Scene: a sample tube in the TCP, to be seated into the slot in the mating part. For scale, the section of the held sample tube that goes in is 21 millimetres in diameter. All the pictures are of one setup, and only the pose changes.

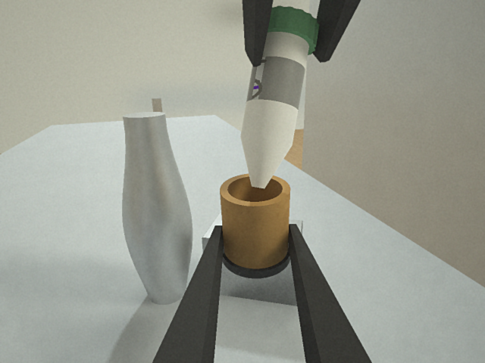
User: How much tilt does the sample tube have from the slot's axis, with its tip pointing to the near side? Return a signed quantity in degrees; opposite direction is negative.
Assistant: 27

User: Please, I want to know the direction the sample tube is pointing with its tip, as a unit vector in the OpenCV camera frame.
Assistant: [-0.17, 0.99, 0.01]

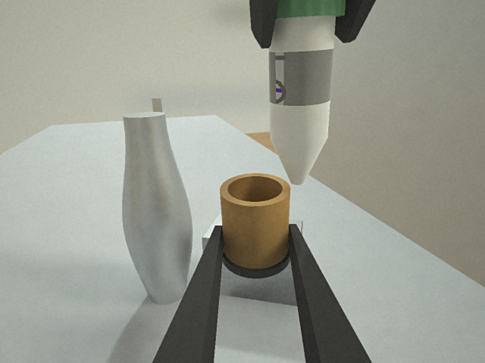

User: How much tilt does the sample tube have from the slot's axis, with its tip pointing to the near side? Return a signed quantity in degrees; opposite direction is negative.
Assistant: 1

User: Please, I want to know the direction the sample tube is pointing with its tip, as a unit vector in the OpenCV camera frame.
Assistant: [0.05, 0.90, 0.43]
